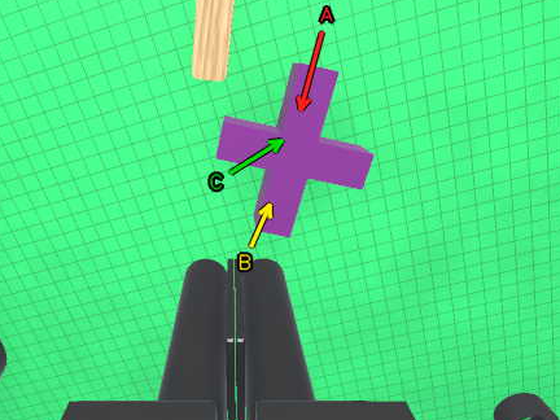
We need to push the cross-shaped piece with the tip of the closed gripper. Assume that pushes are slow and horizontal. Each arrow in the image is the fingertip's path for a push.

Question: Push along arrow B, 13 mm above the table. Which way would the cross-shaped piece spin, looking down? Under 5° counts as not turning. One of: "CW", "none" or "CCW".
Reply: none
